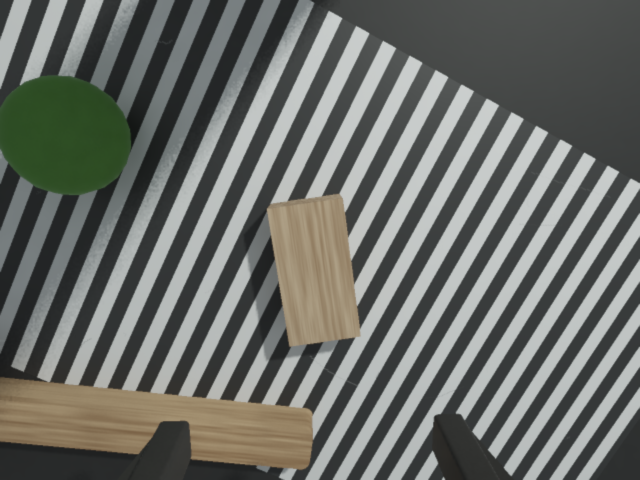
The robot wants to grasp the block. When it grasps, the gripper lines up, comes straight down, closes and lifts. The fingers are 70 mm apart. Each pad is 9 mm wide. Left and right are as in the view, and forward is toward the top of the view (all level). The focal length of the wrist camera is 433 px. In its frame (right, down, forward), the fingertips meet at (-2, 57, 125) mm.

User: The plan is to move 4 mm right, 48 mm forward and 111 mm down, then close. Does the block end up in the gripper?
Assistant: Yes.

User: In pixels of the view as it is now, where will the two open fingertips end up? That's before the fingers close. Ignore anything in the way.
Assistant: (249, 217) and (384, 216)

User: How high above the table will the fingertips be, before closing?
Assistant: 17 mm

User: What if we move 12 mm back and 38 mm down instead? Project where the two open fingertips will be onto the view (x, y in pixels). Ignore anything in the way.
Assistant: (219, 403) and (402, 398)

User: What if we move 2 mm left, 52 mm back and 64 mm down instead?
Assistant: (231, 448) and (383, 444)

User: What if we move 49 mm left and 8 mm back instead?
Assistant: (22, 467) and (265, 460)

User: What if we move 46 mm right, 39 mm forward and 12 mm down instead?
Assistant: (349, 295) and (579, 291)

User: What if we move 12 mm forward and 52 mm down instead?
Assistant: (223, 328) and (397, 324)
